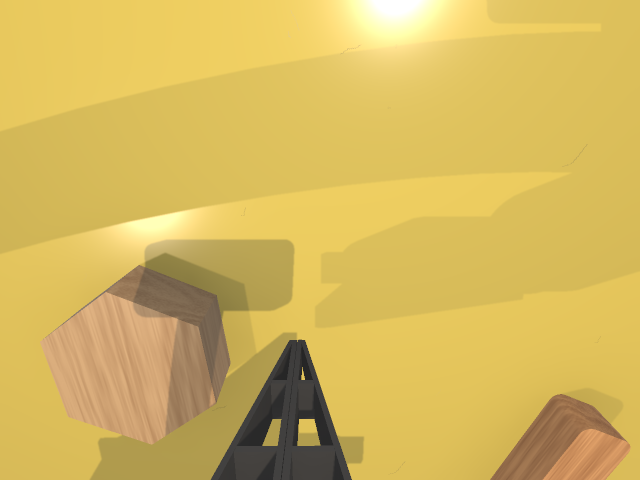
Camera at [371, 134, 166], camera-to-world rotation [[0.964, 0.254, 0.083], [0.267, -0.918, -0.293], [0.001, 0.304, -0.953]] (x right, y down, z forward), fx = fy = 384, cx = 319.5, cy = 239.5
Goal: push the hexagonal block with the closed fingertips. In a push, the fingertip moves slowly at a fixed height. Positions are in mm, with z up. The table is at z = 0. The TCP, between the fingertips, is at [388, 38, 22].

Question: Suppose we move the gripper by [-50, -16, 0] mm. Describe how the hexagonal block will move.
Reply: It slides along with almost no turn.
